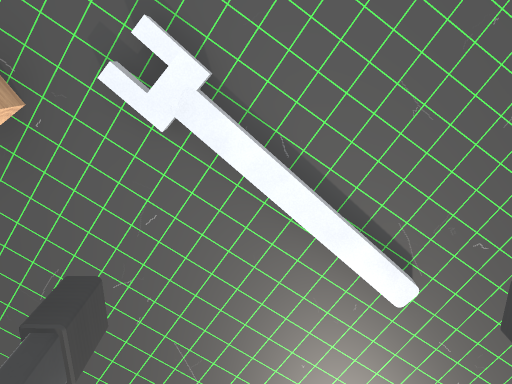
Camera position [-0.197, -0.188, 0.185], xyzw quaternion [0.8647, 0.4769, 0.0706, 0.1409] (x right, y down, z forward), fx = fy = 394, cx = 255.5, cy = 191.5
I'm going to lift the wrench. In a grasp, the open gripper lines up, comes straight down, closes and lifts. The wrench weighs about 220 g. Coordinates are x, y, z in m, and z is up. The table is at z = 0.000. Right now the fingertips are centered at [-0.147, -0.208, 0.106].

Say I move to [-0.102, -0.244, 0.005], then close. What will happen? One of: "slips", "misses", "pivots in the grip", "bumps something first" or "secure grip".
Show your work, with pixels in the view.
Open fingertips: [177, 285] and [354, 286]
Their height above the table: 0.005 m
Way in: a finger hits the wrench at [373, 279].
Answer: bumps something first

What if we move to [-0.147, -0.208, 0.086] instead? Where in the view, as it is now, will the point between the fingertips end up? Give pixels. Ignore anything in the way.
[296, 263]
